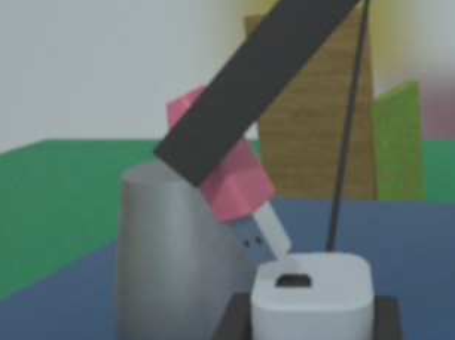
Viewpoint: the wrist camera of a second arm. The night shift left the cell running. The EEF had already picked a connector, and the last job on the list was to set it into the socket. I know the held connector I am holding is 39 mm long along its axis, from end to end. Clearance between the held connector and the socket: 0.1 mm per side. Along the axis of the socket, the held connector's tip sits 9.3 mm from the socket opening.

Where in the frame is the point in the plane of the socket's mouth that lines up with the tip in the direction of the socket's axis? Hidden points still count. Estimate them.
(275, 294)

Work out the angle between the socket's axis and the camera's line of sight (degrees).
66°

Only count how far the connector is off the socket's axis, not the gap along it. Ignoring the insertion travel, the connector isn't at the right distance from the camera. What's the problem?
It's too close to the camera.

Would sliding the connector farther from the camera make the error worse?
No

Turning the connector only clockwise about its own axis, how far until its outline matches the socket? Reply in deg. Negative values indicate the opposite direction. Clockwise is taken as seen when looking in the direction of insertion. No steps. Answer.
-31

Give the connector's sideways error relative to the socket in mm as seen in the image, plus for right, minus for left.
-4 mm

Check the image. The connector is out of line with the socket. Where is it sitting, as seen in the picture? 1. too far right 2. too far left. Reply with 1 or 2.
2

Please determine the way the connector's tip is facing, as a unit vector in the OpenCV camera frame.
[0.44, 0.86, 0.26]

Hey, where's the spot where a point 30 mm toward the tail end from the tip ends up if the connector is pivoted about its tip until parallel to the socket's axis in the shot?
(270, 120)

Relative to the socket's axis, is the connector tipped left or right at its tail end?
left

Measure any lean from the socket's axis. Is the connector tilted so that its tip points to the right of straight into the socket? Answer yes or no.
yes

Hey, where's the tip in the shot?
(274, 255)

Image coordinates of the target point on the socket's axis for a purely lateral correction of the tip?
(293, 243)

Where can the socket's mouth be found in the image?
(294, 280)

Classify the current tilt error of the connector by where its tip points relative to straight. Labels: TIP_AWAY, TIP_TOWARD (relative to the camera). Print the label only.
TIP_TOWARD

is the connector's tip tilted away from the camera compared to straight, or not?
no
